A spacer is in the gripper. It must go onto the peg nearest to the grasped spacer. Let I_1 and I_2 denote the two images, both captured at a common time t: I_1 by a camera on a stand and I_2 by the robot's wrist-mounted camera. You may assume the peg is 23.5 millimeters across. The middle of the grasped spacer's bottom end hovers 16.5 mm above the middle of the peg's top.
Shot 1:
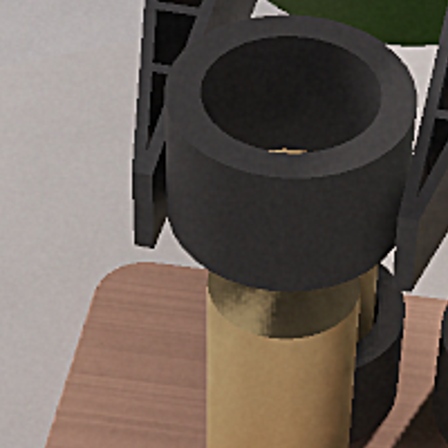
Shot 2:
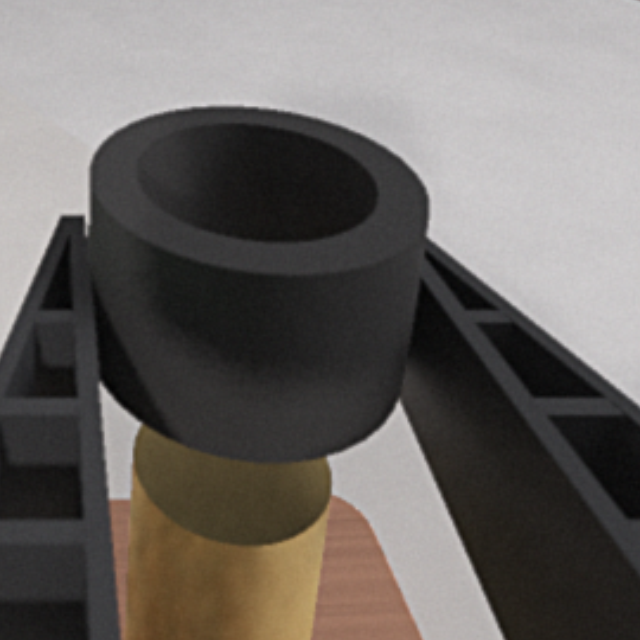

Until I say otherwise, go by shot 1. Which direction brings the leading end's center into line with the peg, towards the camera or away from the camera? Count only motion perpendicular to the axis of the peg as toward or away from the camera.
away

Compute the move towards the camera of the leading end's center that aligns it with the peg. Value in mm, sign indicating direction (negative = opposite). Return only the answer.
-0.7

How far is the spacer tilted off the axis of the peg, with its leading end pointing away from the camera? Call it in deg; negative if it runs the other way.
0.1
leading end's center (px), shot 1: (286,206)
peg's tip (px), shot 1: (284,282)
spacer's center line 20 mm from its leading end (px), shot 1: (291,102)
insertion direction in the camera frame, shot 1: [-0.05, 0.74, 0.68]
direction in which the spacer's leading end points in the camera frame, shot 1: [-0.06, 0.73, 0.68]
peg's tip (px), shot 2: (230,460)
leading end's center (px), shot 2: (239,344)
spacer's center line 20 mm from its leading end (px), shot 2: (252,191)
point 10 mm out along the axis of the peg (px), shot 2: (236,394)
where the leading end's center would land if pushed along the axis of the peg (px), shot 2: (229,456)
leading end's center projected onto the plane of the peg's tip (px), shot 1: (283,285)

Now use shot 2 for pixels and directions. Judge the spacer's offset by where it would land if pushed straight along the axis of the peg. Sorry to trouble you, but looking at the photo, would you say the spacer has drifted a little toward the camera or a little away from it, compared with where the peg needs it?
away

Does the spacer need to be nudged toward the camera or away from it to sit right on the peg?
Toward it
